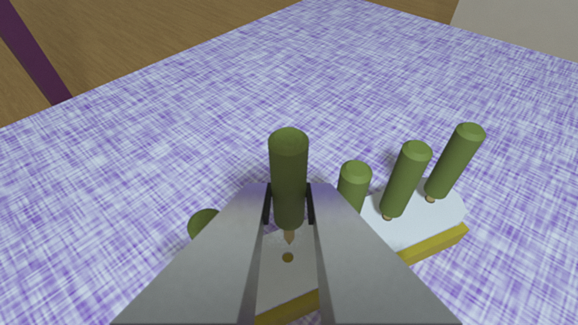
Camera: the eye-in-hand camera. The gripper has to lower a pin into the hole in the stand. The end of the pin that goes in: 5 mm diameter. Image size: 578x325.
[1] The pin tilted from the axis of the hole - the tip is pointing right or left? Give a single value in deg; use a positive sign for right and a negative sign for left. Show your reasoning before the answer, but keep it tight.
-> Tip at (289, 244)
50 mm back along its center line: (288, 176)
If it were straight, that would be at (288, 176)
The difference has a component of 0.0 px left
At about 2.93 px/mm, that's 0.0 / 2.93 = 0.0 mm
Its top leans asin(0.0 / 50) = 0° that way
Answer: 0
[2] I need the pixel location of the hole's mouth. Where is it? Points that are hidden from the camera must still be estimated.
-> (287, 257)
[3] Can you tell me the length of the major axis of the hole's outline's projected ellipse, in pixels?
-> 12 px
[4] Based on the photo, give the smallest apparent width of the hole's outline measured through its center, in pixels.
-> 11 px
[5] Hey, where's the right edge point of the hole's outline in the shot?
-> (293, 257)
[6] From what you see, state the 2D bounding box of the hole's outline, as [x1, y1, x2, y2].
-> [281, 251, 293, 262]
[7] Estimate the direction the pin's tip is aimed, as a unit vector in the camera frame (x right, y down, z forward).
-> [0.00, 0.67, 0.74]
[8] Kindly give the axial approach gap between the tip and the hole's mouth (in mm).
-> 10.6 mm
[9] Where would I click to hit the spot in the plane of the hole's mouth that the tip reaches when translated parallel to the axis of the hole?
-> (289, 254)
